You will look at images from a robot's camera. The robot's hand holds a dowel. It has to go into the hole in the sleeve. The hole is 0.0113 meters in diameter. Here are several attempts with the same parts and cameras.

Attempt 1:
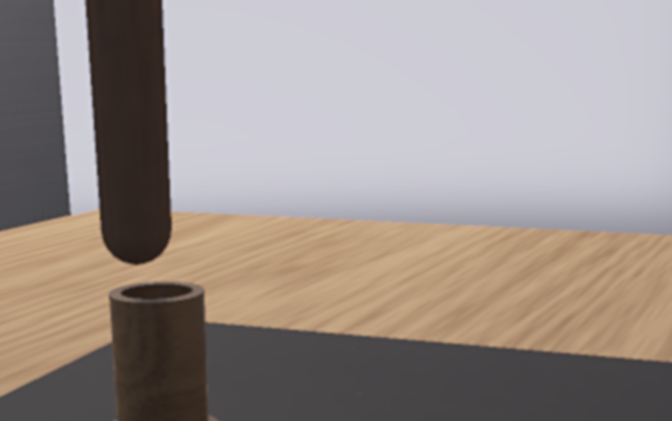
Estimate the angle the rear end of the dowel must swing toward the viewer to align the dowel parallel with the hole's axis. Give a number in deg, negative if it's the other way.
0
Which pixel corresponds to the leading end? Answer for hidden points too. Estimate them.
(138, 263)

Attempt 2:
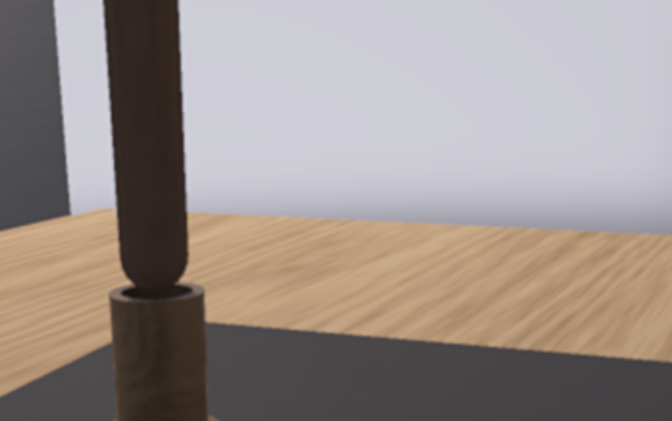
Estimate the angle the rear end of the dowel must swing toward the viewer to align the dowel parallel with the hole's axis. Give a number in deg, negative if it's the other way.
0
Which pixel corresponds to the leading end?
(155, 290)

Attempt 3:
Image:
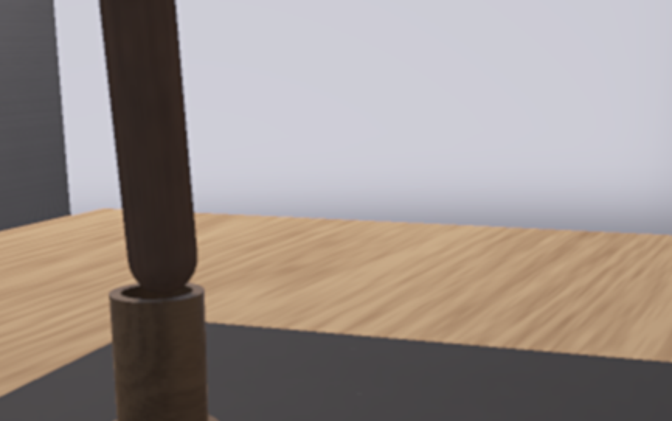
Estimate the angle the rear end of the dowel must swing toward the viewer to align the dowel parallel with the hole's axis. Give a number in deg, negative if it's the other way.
2
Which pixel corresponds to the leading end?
(166, 292)

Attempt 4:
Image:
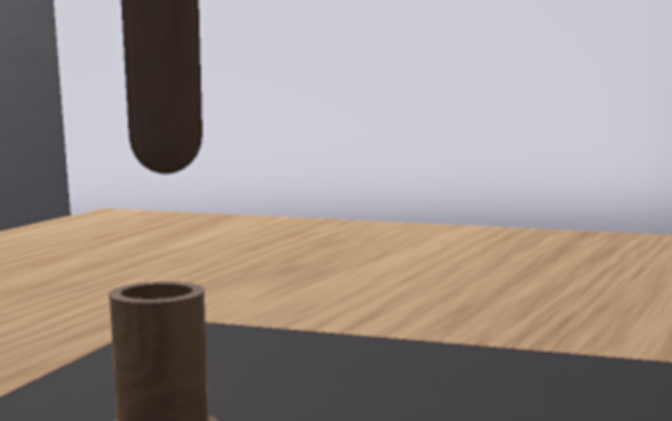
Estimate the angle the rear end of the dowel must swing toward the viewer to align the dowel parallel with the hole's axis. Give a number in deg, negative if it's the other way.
-1
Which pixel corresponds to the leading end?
(167, 173)
